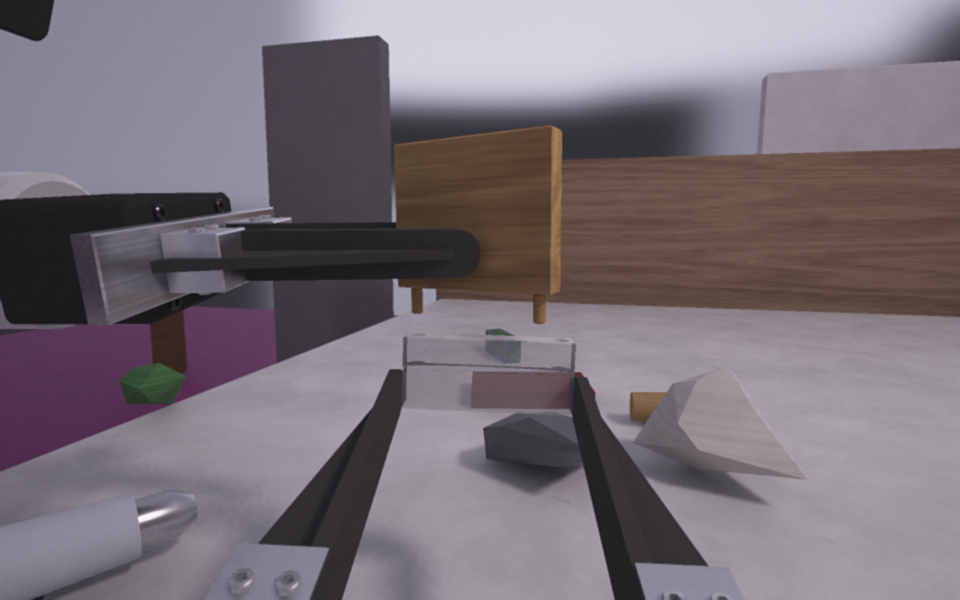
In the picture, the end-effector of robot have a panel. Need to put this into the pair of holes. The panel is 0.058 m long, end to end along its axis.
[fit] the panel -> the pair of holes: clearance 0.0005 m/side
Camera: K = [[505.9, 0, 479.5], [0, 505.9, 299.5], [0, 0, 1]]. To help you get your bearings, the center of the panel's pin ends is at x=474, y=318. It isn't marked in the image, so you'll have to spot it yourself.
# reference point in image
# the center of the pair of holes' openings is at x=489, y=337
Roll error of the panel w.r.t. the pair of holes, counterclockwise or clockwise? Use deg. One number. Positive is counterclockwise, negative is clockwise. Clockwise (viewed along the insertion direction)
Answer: -28

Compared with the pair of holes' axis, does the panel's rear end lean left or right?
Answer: Left

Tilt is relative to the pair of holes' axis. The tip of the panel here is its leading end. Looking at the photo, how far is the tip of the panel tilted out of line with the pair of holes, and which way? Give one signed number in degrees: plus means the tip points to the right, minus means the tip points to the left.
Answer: 2°

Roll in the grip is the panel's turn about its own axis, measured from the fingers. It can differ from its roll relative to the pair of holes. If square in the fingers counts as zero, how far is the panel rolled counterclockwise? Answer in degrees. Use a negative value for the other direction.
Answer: -28

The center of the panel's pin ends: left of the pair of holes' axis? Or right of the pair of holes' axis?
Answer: Left

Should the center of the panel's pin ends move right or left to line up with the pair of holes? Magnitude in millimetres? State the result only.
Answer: Right, 5 mm

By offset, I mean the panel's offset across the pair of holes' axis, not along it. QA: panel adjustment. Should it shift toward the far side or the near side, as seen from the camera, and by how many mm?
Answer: Near side, 4 mm

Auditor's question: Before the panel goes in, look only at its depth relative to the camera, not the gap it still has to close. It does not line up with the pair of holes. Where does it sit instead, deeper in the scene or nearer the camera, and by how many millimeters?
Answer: Deeper in the scene, 4 mm
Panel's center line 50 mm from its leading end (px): x=472, y=164
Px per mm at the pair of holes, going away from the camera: 0.6
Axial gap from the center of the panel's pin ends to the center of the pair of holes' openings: 6 mm
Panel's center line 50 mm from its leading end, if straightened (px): x=479, y=164
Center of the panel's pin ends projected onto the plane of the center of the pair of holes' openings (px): x=473, y=334
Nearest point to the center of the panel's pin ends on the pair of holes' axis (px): x=490, y=320
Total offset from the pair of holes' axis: 6 mm
